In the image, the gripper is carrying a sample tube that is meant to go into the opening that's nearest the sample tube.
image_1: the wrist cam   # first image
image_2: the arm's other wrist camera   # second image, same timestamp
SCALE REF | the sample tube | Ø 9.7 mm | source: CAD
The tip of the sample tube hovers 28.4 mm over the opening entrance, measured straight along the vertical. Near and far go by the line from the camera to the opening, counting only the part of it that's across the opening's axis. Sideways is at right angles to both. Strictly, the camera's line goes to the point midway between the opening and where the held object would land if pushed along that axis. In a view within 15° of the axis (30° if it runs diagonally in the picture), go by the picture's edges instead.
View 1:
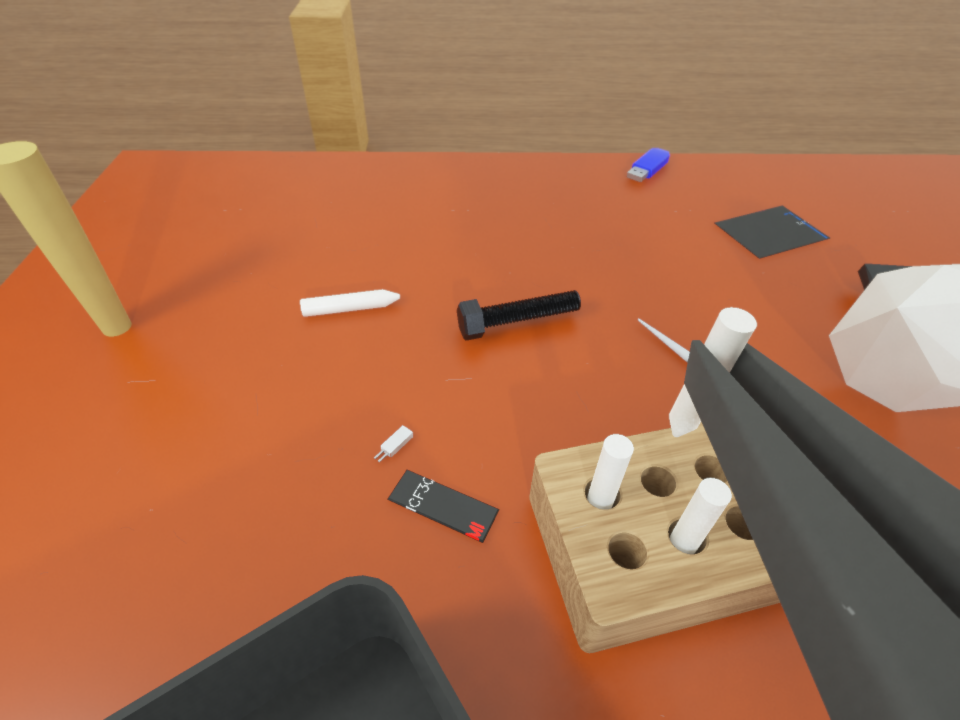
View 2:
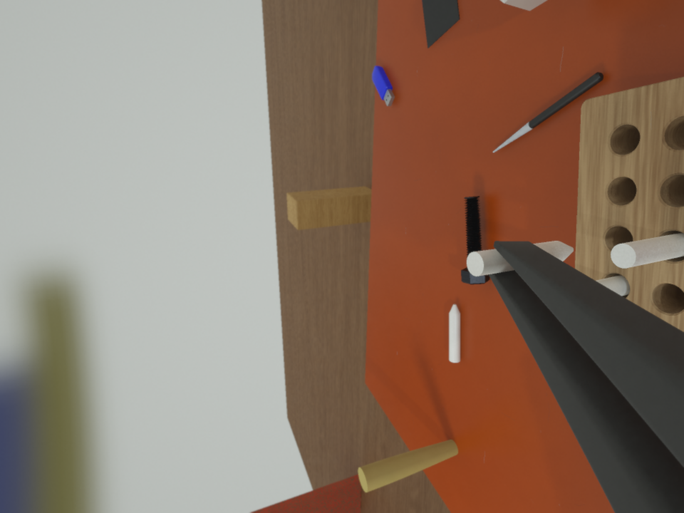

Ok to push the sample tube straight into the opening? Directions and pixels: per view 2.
Yes. It's lined up and straight, so guide it straight in.
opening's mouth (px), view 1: [658, 480]
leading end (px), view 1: [675, 434]
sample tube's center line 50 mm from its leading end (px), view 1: [732, 329]
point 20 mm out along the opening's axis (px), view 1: [673, 450]
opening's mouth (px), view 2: [617, 240]
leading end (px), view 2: [571, 249]
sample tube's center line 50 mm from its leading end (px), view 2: [482, 262]
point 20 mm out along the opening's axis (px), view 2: [586, 245]
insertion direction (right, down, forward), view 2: [0.93, -0.14, 0.34]
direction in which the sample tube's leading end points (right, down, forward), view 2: [0.92, -0.11, 0.37]
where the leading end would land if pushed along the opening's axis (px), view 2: [615, 241]
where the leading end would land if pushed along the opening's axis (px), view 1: [655, 478]
